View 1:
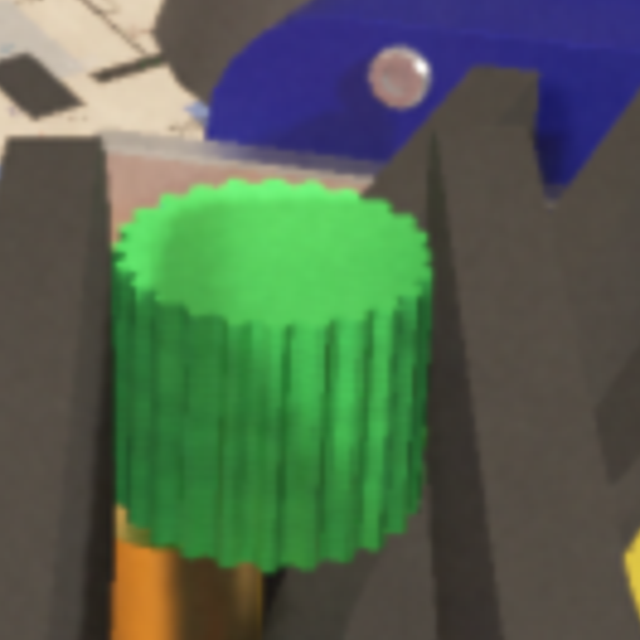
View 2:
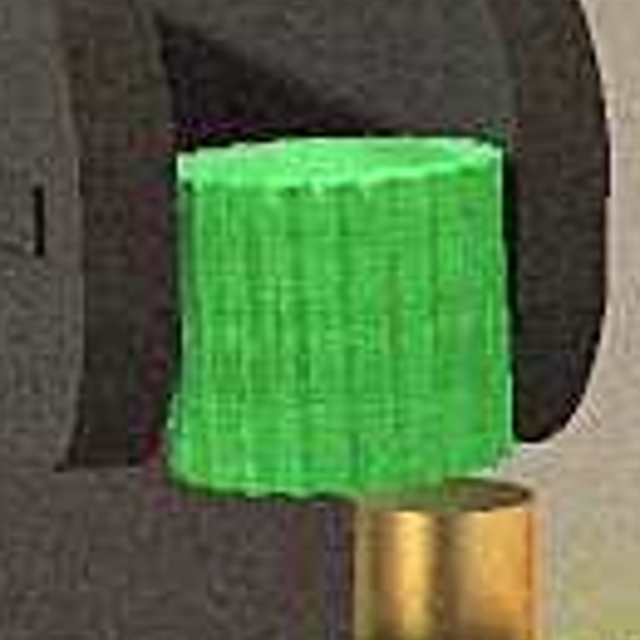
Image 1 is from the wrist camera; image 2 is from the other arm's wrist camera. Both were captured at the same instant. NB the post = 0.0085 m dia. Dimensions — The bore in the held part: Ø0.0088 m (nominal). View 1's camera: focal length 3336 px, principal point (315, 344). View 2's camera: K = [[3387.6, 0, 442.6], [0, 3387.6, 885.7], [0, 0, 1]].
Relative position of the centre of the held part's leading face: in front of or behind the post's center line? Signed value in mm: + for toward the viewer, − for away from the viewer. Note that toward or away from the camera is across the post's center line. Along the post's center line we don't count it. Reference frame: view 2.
0.2
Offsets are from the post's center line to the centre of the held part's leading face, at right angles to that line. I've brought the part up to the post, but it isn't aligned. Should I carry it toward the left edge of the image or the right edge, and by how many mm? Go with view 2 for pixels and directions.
The right edge, 4.7 mm
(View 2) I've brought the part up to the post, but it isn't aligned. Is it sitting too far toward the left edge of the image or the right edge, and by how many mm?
The left edge, 4.7 mm
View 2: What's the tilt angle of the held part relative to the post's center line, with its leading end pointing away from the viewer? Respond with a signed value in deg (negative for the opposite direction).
1
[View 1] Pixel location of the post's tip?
(177, 505)
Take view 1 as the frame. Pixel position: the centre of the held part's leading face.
(266, 486)
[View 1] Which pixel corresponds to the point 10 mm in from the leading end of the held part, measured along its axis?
(273, 311)
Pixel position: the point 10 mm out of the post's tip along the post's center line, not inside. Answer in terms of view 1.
(172, 334)
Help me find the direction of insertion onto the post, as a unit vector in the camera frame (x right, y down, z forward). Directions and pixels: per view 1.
[0.01, 0.87, 0.49]
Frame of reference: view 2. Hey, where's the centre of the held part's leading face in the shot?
(341, 456)
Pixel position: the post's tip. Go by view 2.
(443, 494)
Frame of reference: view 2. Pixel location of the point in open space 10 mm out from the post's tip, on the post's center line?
(443, 276)
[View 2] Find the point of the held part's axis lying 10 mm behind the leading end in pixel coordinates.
(328, 236)
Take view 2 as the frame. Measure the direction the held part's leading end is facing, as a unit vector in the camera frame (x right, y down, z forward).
[0.04, 0.94, 0.33]
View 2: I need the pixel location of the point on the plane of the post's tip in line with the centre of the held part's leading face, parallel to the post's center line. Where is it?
(341, 495)
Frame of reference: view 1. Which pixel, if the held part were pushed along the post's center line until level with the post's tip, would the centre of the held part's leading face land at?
(266, 517)
